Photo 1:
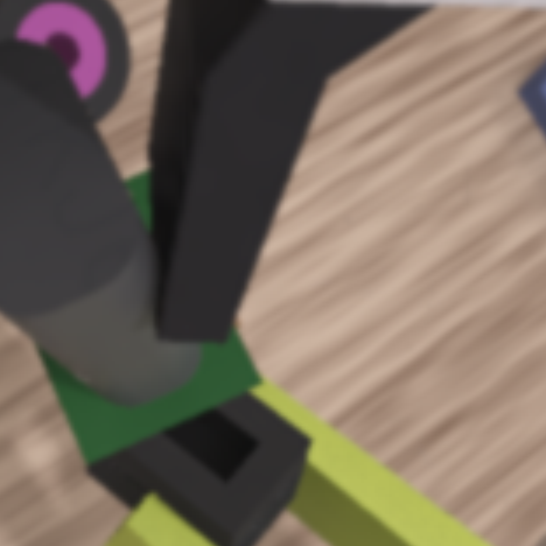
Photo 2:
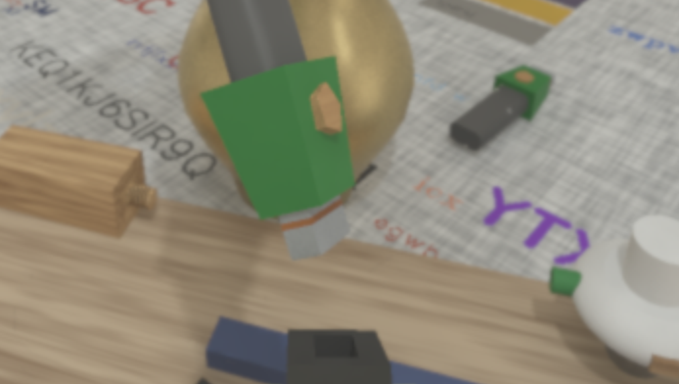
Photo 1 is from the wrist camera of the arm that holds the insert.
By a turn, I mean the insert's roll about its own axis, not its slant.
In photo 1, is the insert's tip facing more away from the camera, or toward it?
away

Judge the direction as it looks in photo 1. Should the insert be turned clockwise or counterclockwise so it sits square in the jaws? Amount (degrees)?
25 degrees clockwise
